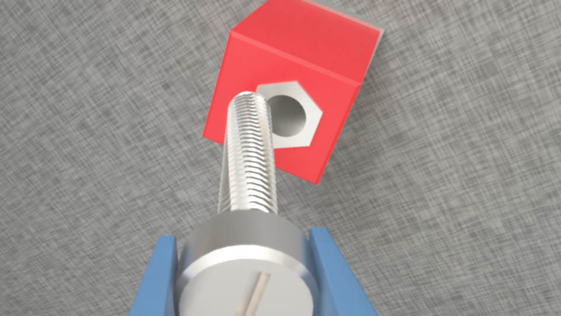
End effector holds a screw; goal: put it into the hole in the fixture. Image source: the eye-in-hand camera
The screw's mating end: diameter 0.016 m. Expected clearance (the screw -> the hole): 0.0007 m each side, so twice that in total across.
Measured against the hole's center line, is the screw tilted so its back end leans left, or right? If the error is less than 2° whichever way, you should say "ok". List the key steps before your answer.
Tip at (249, 110)
50 mm back along its center line: (248, 180)
If it were straight, that would be at (196, 178)
The difference has a component of 49.5 px right
At about 3.29 px/mm, that's 49.5 / 3.29 = 15.0 mm
Its back end leans asin(15.0 / 50) = 17° that way, so its tip points left
Final answer: right
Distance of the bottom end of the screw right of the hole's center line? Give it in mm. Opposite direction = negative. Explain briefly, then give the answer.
Tip at (249, 110), hole at (283, 116)
Gap along the axis ≈ 4.8 mm
Pushed straight in, it lands at (253, 105)
Its miss has a component of 30.7 px left
Scale that way ≈ 2.56 px/mm
Offset = 30.7 / 2.56 = 12.0 mm
Final answer: -12.0
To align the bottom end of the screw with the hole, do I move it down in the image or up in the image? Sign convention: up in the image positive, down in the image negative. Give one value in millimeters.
-3.3
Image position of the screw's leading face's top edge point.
(248, 92)
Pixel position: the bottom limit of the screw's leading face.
(249, 127)
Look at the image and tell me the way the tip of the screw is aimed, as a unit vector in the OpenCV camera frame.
[-0.05, -0.48, 0.88]
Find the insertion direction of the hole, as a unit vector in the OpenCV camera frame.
[0.26, -0.47, 0.84]
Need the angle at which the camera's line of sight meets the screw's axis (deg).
24
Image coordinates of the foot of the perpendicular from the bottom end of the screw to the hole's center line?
(280, 121)
